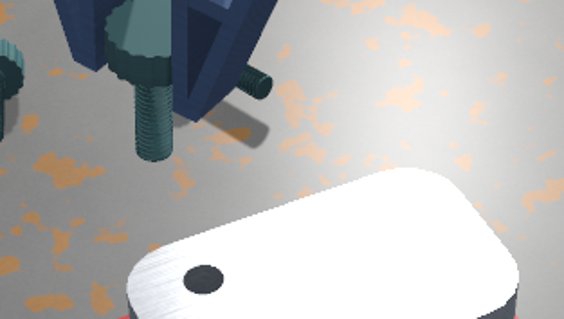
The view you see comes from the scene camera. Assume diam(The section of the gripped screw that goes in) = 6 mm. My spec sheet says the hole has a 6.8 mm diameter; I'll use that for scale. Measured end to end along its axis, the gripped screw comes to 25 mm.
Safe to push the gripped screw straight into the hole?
No. Swing the gripped screw's rear end 3° left, pivoting on its tip. Shift the gripped screw 6.3 mm right and 2.5 mm to the near side. Then slide it straight in.
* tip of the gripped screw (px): [154, 149]
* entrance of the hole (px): [203, 279]
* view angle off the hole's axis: 44°
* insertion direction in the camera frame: [0.01, 0.74, 0.67]

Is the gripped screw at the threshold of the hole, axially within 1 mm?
no
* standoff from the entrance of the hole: 27.2 mm
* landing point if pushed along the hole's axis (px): [164, 271]
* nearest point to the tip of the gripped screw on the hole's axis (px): [195, 157]
